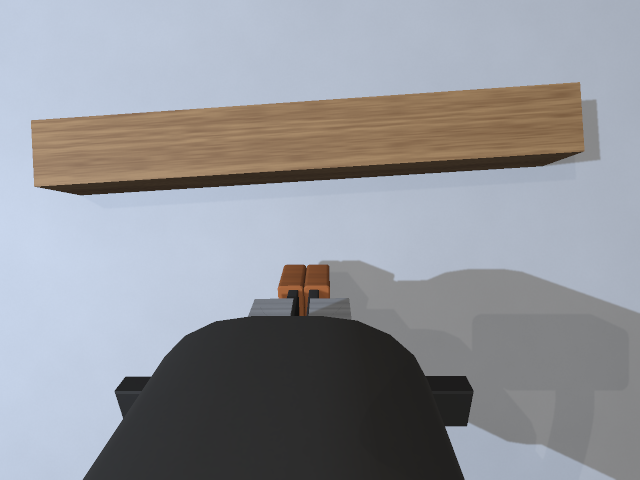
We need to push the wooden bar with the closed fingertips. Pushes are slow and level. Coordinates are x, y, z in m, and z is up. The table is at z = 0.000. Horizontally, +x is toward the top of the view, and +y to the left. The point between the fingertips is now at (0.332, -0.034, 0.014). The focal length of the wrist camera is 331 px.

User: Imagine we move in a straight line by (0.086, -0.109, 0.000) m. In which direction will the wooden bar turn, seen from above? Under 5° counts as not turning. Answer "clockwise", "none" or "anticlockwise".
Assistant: anticlockwise

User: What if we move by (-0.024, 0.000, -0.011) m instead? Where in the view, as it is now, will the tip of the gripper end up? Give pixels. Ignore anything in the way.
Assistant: (308, 329)
